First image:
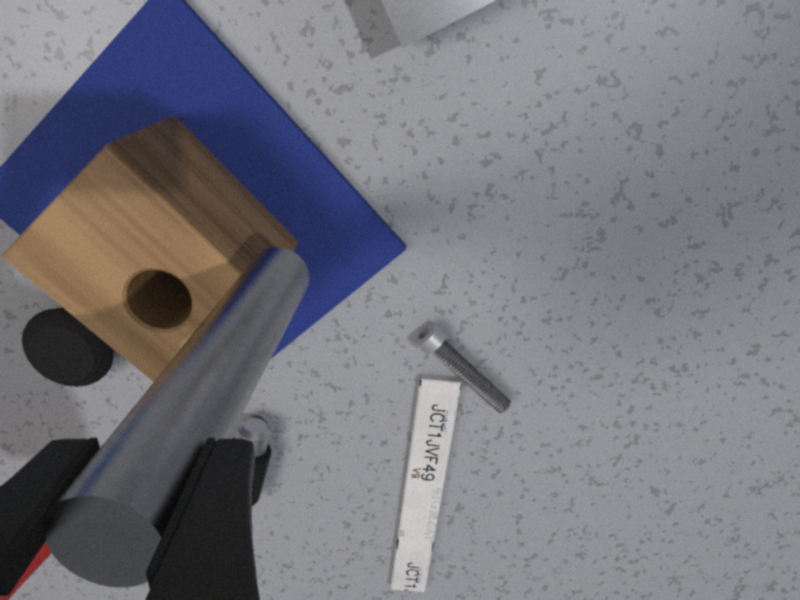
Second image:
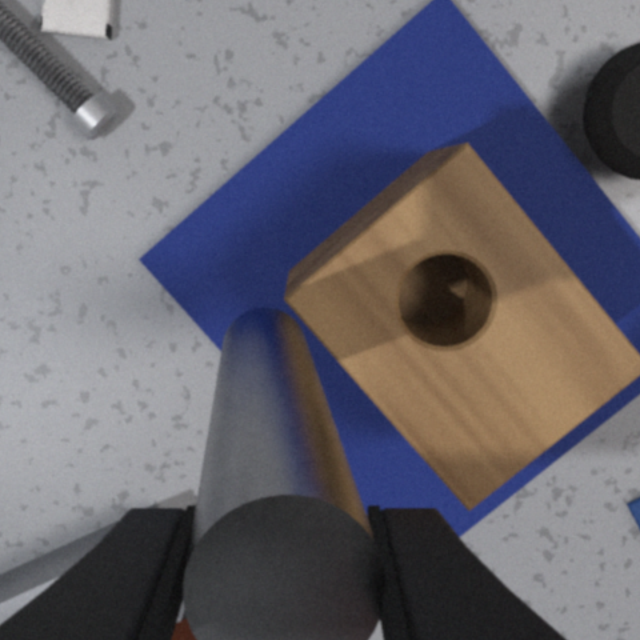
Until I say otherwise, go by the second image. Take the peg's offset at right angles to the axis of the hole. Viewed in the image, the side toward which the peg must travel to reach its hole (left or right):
Right

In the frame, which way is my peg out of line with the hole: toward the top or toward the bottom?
bottom

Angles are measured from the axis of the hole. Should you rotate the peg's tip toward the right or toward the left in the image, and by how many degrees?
Toward the right, 4°
